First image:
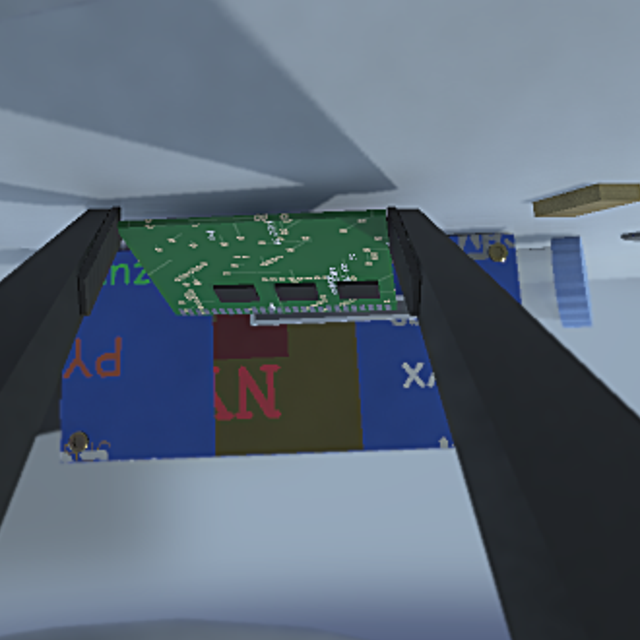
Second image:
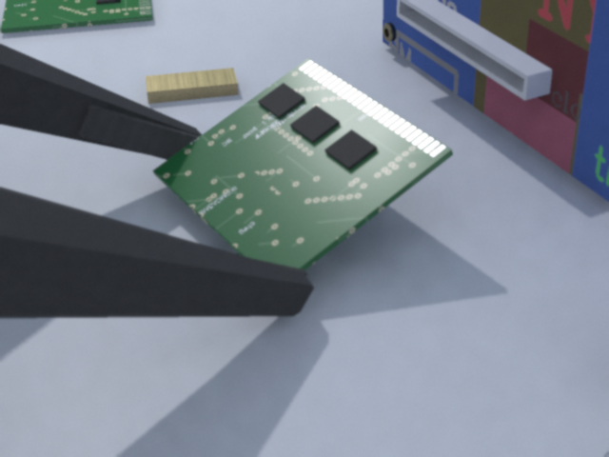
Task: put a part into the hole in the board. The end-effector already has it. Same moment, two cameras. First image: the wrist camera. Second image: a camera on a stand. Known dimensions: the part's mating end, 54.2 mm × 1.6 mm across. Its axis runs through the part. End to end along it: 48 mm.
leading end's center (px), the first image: [284, 310]
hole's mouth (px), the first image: [353, 309]
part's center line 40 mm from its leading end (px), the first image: [254, 236]
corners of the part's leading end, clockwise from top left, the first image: [180, 309], [393, 304], [393, 310], [179, 315]
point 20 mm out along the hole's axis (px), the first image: [357, 307]
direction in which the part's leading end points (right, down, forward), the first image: [0.16, 0.57, 0.81]
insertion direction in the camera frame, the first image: [0.04, 0.26, 0.97]
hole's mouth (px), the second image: [456, 43]
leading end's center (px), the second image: [375, 102]
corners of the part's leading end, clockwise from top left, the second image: [310, 58], [450, 147], [451, 152], [312, 63]
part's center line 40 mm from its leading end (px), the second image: [239, 204]
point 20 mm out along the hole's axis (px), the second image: [389, 60]
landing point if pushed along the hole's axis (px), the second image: [499, 70]
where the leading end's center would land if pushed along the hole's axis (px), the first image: [288, 313]

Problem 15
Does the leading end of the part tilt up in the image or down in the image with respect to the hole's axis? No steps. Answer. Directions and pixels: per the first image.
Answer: down

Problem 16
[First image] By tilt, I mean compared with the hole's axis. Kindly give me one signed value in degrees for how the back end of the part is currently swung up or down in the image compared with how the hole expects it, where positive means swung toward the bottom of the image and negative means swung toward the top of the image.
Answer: -20°

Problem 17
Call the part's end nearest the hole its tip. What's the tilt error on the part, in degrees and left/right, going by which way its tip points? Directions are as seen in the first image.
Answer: 7° right

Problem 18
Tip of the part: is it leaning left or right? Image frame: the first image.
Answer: Right.

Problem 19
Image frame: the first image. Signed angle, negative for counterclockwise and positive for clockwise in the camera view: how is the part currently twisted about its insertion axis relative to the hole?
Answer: 2°

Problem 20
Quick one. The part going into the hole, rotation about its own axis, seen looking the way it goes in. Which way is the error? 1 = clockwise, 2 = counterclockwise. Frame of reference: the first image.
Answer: 1

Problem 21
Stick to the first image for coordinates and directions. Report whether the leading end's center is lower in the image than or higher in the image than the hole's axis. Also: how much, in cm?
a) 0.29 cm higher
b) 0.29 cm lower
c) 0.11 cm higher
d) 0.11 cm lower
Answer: d

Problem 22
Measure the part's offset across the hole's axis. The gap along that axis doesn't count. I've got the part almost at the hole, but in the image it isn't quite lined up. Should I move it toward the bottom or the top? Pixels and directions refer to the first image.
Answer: top

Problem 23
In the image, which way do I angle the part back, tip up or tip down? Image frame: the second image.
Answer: Tip down

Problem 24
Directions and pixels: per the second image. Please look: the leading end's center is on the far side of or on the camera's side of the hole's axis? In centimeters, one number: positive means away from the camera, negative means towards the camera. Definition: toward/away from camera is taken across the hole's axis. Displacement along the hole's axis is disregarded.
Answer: -1.64

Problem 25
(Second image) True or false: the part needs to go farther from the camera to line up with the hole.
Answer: True
